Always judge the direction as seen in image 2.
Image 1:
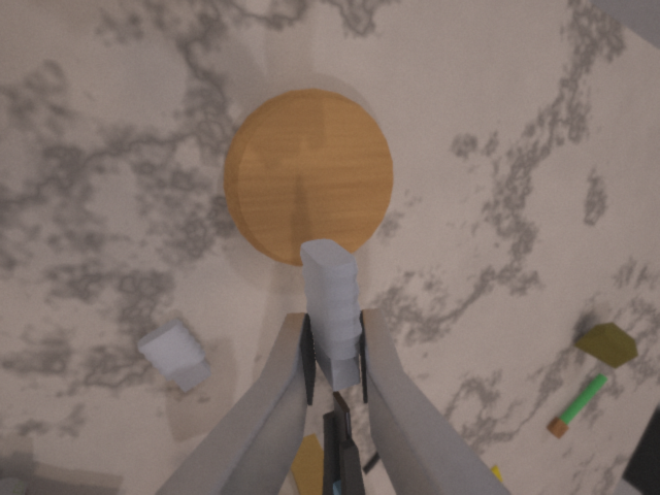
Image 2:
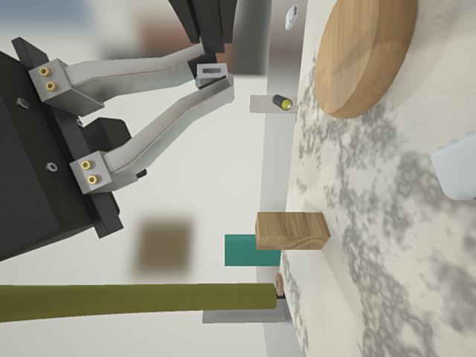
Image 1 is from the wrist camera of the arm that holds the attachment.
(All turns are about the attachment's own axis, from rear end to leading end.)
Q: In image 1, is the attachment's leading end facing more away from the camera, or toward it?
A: Away

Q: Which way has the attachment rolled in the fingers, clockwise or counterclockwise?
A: Clockwise
